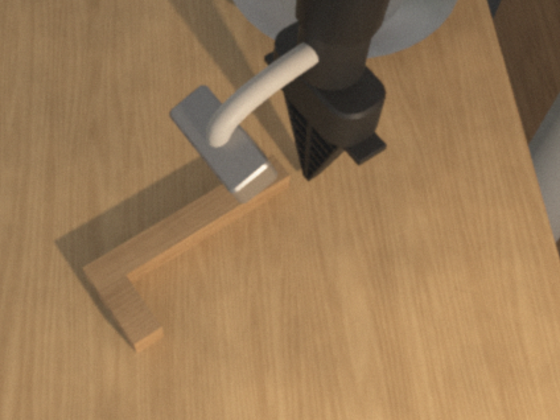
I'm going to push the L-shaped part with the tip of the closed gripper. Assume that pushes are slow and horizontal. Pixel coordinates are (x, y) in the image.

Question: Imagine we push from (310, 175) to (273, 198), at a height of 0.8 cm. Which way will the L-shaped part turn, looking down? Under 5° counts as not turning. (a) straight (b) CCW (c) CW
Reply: a
